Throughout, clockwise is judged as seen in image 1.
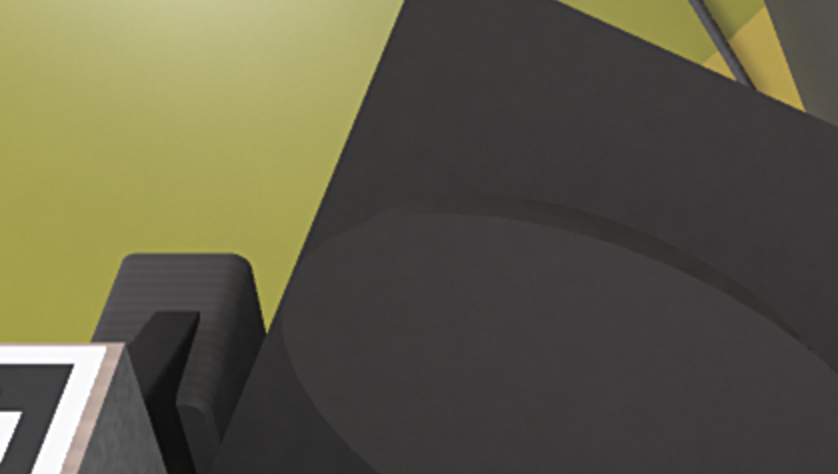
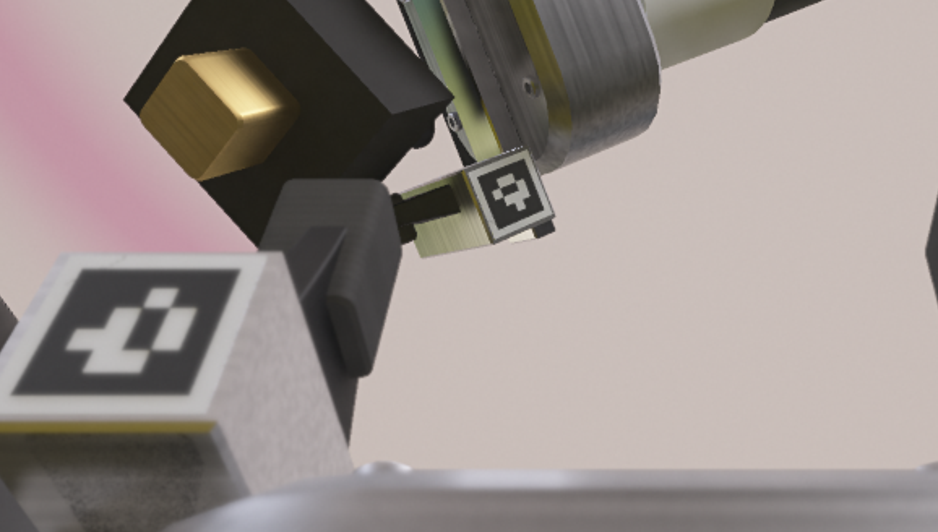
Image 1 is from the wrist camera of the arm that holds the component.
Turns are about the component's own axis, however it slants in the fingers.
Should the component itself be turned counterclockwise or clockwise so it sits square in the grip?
counterclockwise
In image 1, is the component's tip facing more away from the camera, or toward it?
away
